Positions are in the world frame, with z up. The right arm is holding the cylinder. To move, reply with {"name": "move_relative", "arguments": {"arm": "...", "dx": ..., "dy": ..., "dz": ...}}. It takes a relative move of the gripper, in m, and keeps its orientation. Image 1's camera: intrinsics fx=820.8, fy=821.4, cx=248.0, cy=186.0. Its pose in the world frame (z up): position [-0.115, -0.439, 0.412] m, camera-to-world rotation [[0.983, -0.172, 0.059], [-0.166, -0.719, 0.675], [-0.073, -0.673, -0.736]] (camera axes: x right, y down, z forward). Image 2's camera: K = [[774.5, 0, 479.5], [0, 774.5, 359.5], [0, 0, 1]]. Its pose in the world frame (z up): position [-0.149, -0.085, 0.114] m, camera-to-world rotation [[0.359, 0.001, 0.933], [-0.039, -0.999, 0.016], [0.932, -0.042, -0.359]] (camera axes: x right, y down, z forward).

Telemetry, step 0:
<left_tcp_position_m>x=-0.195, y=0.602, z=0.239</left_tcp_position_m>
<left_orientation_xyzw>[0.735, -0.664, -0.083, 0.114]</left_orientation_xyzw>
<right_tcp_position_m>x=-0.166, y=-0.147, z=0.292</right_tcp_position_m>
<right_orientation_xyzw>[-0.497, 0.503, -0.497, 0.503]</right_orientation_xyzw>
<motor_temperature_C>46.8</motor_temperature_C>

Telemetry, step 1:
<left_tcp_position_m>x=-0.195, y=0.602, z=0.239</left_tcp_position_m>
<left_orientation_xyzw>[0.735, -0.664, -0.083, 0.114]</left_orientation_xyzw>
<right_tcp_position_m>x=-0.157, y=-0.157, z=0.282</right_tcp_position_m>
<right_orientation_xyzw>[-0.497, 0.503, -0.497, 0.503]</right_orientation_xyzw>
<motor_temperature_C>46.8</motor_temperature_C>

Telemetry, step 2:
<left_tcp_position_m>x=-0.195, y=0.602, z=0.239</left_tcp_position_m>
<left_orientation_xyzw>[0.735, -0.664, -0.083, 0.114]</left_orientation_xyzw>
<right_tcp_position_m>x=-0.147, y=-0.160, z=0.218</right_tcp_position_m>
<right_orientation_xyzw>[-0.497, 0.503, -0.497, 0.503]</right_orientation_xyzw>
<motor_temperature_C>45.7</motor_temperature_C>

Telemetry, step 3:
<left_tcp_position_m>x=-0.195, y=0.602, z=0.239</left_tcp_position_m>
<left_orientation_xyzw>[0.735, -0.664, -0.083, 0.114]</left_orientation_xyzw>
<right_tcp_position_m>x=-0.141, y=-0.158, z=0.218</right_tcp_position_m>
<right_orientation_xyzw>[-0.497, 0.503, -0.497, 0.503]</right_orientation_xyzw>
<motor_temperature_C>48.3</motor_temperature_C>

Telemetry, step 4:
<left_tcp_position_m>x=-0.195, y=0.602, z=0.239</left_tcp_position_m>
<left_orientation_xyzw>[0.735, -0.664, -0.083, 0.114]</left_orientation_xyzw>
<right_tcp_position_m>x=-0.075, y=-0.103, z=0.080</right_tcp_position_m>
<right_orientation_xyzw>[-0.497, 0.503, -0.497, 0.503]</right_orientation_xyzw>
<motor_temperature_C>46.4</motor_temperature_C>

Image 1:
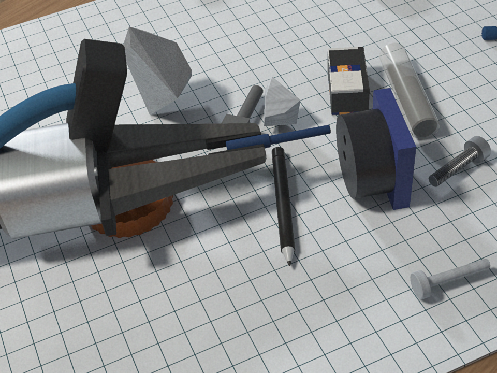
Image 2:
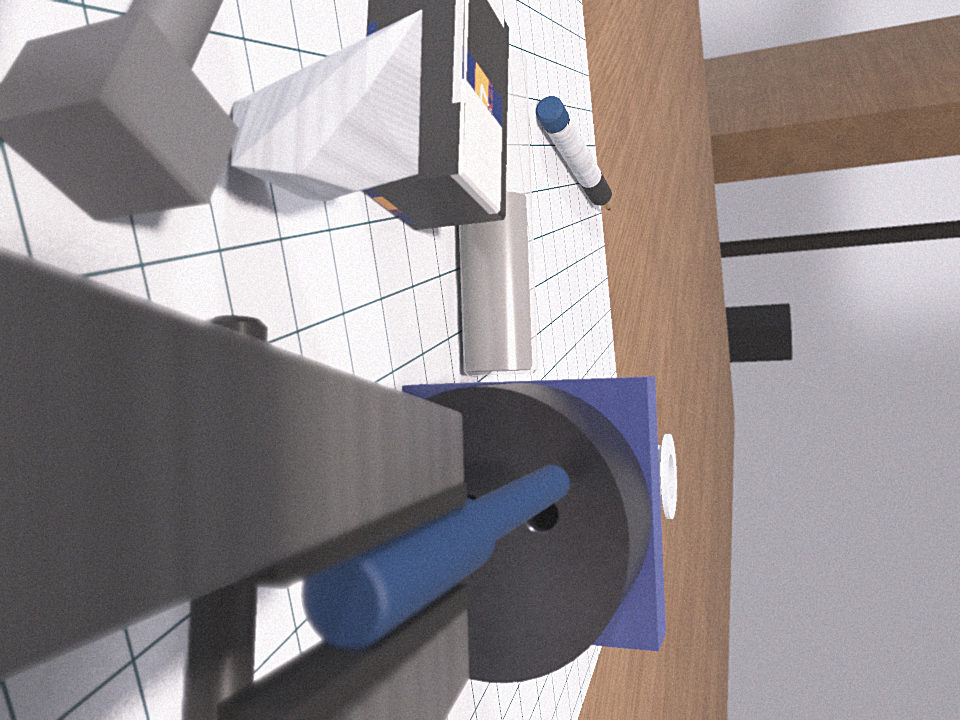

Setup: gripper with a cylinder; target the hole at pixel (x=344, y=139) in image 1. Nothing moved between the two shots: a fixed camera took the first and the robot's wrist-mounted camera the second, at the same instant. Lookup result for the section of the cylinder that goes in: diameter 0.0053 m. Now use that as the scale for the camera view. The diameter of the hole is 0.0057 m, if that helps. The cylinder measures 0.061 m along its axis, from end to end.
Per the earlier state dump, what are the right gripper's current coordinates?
x=-0.075, y=-0.103, z=0.080

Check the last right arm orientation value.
[-0.497, 0.503, -0.497, 0.503]

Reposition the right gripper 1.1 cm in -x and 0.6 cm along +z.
{"name": "move_relative", "arguments": {"arm": "right", "dx": -0.011, "dy": 0.000, "dz": 0.006}}
